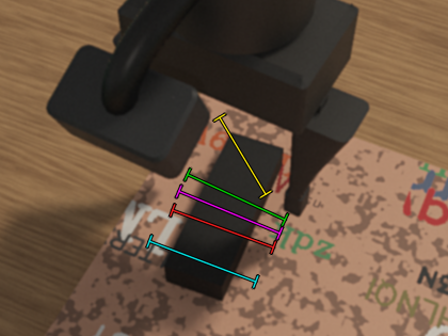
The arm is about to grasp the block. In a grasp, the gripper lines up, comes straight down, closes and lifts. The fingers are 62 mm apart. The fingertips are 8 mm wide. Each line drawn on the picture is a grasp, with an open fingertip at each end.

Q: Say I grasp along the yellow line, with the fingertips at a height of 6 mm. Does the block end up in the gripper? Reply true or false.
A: false
